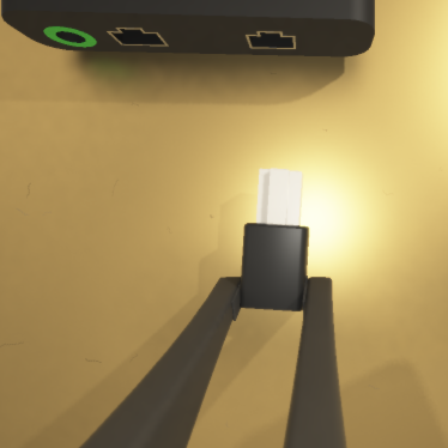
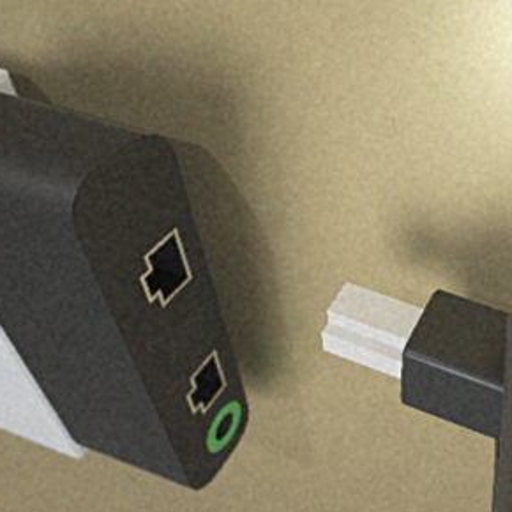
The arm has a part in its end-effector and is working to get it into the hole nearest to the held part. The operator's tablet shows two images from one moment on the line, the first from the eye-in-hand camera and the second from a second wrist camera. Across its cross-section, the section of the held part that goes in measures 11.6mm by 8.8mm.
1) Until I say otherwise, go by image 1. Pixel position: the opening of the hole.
[271, 42]
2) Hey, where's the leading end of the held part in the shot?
[282, 171]
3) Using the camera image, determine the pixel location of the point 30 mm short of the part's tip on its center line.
[275, 277]
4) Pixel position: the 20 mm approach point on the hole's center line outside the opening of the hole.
[271, 113]
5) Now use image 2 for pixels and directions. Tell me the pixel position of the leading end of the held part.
[338, 316]
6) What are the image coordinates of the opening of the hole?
[169, 267]
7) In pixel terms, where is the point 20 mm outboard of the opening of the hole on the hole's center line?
[262, 297]
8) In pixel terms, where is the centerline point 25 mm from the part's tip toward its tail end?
[472, 365]
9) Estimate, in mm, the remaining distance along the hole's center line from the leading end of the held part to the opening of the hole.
36.2 mm
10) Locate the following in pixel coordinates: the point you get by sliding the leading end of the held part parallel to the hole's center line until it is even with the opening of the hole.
[161, 260]
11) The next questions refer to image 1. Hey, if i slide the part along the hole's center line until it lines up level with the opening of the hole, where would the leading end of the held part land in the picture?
[282, 40]
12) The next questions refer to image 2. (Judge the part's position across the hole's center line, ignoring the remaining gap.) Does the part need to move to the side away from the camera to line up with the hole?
Yes
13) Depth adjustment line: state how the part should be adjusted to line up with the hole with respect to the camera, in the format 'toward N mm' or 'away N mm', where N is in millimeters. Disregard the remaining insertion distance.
away 3.1 mm
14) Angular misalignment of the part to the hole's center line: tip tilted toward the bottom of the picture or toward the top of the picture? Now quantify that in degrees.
up, 2.2°
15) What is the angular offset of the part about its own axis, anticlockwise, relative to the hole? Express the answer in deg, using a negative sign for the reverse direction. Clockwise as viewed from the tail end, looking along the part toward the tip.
+2.8
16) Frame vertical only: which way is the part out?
Toward the top
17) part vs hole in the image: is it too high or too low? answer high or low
high
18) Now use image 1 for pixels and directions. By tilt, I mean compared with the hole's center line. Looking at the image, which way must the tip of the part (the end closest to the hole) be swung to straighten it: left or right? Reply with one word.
left
